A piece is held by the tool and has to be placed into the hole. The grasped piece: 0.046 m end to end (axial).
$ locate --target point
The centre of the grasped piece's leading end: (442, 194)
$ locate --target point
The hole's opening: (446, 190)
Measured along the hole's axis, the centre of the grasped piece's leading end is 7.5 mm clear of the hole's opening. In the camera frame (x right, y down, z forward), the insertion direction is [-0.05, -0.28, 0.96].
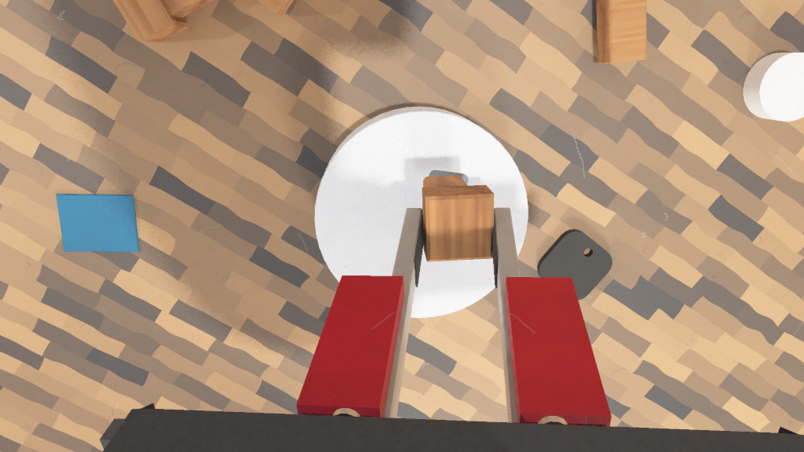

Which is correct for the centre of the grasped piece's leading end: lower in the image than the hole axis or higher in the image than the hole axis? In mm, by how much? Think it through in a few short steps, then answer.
Tip at (442, 194), hole at (446, 190)
Gap along the axis ≈ 7.5 mm
Pushed straight in, it lands at (440, 190)
Its miss has a component of 0.6 px toward the top of the picture
Scale that way ≈ 2.52 px/mm
Offset = 0.6 / 2.52 = 0.2 mm
=> Higher, 0.2 mm
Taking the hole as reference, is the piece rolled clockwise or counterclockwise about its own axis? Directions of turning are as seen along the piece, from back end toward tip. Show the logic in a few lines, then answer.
Across its tip, its midline runs from (423, 195) to (462, 193)
Matched to the hole, that would run from (423, 192) to (461, 197)
So it's rolled about 10° counterclockwise
=> Counterclockwise
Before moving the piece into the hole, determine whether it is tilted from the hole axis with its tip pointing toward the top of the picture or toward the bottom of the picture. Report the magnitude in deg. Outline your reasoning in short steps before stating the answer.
Tip at (442, 194)
30 mm back along its center line: (453, 215)
If it were straight, that would be at (453, 215)
The difference has a component of 0.2 px toward the bottom of the picture
At about 2.97 px/mm, that's 0.2 / 2.97 = 0.1 mm
Its back end leans asin(0.1 / 30) = 0° that way
=> 0°
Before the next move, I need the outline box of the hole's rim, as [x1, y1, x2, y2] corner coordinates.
[424, 169, 468, 211]
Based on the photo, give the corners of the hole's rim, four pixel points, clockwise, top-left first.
(430, 169), (468, 174), (462, 211), (424, 207)
